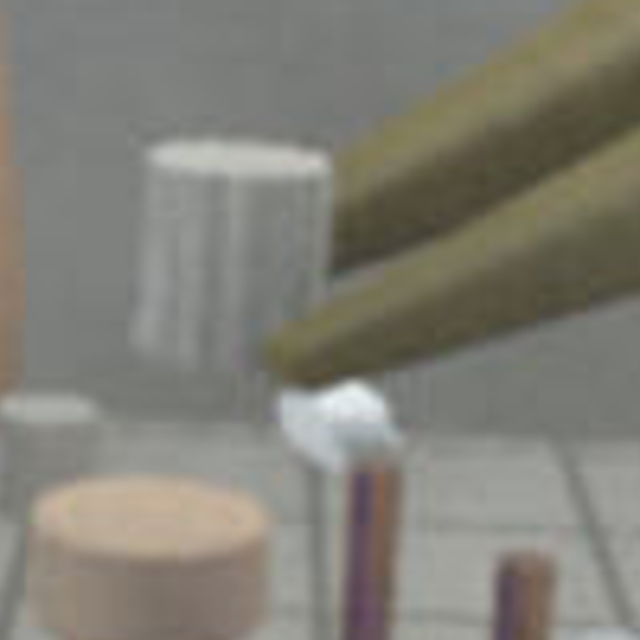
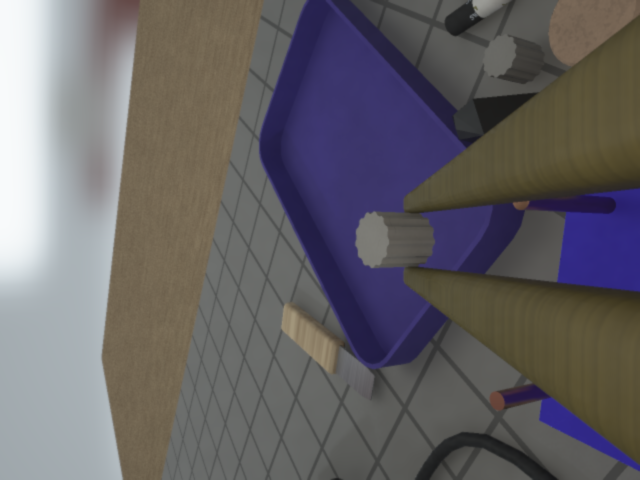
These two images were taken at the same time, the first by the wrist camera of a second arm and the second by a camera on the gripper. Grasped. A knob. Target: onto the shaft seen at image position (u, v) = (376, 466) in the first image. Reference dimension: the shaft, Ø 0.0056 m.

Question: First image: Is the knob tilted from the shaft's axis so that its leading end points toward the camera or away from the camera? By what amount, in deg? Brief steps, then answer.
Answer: If it were straight, the knob would be seen about 76° from end-on
It's seen about 76° from end-on
Its tail end leans 76 - 76 = 0°
=> 0 degrees
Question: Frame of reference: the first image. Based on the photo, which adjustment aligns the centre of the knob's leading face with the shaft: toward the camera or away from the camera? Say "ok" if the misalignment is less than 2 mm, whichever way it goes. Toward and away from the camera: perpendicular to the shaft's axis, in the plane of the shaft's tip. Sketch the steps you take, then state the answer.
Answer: The first image: leading end at (229, 348), shaft at (376, 466)
The second image: leading end at (416, 239), shaft at (521, 200)
Let g be the gap along the axis, d the offset away from the first image's camera, and s the offset to the right in the first image
s ≈ -14.5 mm
In the first image it looks 9.8 mm out along the axis: 0.96 g + 0.28 d + 0.01 s = 9.8
In the second image it looks 14.3 mm across the axis (down is positive): -0.89 d + 0.46 s = 14.3
Solving: g = 17.2 mm, d = -23.6 mm
=> Away
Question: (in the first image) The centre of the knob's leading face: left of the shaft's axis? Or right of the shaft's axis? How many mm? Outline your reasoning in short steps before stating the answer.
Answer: Leading end at (229, 348), shaft at (376, 466)
Gap along the axis ≈ 17.3 mm
Pushed straight on, it lands at (220, 530)
Its miss has a component of 151.6 px left
Scale that way ≈ 10.42 px/mm
Offset = 151.6 / 10.42 = 14.5 mm
=> Left, 14.5 mm
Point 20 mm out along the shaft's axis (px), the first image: (388, 271)
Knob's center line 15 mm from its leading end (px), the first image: (238, 185)
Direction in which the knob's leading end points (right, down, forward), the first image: [-0.06, 0.98, 0.19]
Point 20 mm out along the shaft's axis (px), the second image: (472, 197)
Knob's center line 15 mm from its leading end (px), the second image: (377, 239)
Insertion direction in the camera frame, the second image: [0.86, 0.00, 0.51]
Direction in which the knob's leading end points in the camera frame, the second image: [0.86, 0.00, 0.51]
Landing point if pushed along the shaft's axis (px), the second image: (456, 239)
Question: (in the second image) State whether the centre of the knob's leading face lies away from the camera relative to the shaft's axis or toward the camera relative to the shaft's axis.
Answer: Away
